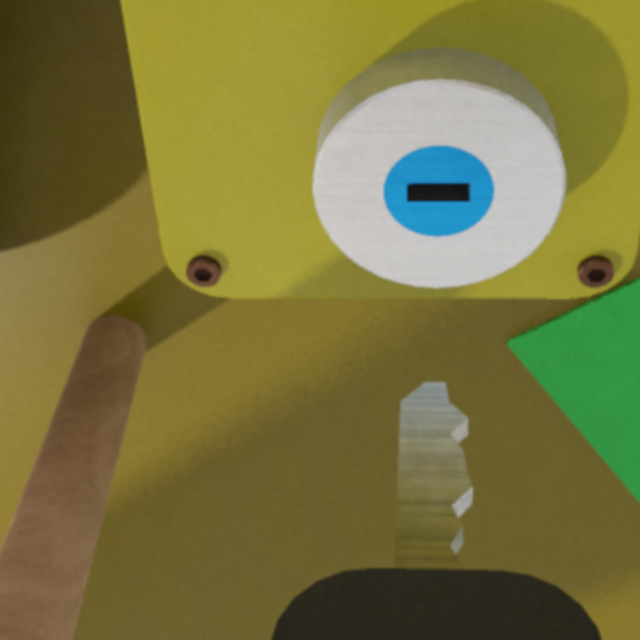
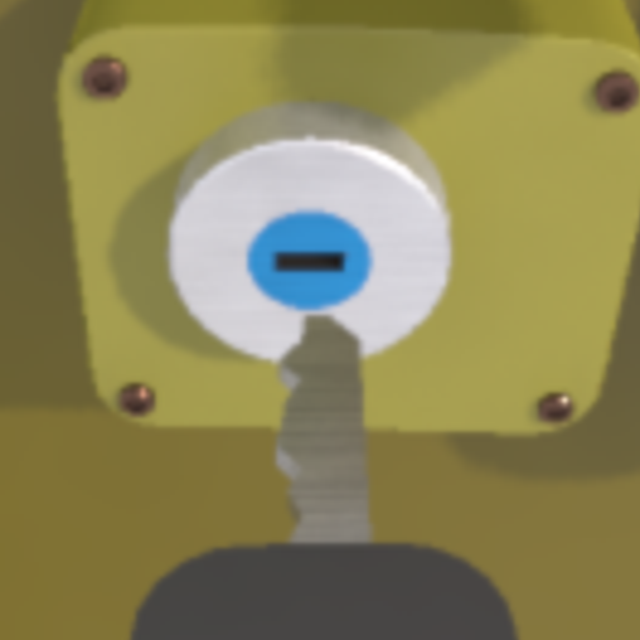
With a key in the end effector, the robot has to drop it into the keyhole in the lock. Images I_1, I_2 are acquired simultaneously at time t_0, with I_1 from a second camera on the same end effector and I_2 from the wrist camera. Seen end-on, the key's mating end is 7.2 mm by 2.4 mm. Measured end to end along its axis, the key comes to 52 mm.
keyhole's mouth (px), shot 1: (438, 192)
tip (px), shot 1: (435, 390)
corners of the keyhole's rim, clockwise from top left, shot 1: (406, 183), (470, 182), (469, 201), (406, 201)
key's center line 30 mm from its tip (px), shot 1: (435, 629)
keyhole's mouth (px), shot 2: (309, 261)
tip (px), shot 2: (317, 325)
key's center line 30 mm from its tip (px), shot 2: (322, 611)
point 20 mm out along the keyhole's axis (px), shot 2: (307, 388)
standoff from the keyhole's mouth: 22.8 mm
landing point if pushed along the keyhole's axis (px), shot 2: (318, 181)
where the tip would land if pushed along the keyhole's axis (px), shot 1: (431, 259)
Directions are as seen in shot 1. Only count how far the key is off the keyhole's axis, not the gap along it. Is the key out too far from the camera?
Yes
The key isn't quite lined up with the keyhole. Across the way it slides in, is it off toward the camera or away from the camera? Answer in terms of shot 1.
away
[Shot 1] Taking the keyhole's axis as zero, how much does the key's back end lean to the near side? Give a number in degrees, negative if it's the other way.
3.6
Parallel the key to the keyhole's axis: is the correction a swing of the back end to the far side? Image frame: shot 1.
yes
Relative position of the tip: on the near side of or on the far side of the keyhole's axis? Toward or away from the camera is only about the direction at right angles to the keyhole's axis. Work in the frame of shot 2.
near side
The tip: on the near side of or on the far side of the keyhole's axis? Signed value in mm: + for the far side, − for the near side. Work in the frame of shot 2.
-10.2
